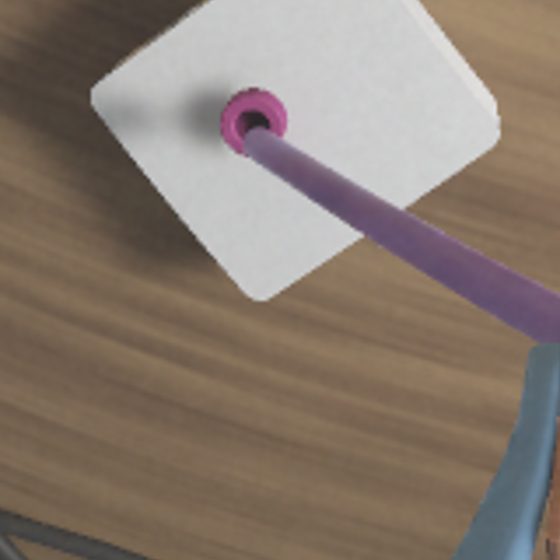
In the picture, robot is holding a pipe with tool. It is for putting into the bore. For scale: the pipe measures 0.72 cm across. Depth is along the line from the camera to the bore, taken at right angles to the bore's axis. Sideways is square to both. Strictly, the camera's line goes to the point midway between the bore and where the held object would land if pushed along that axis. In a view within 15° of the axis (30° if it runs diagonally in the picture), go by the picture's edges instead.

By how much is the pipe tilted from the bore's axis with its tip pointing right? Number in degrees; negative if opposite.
-23

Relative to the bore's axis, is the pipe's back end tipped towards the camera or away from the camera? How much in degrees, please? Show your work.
Tip at (258, 144)
50 mm back along its center line: (354, 205)
If it were straight, that would be at (217, 232)
The difference has a component of 72.4 px towards the camera
At about 5.16 px/mm, that's 72.4 / 5.16 = 14.0 mm
Its back end leans asin(14.0 / 50) = 16° that way, so its tip points away from the camera
Answer: 16 degrees towards

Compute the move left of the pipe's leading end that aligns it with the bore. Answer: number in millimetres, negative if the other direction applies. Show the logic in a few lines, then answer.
Tip at (258, 144), bore at (251, 127)
Gap along the axis ≈ 11.0 mm
Pushed straight in, it lands at (266, 128)
Its miss has a component of 13.5 px right
Scale that way ≈ 4.6 px/mm
Offset = 13.5 / 4.6 = 2.9 mm
Answer: 2.9
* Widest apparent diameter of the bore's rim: 36 px
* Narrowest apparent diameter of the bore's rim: 33 px
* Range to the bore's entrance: 28.0 cm
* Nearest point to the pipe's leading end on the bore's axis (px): (243, 143)
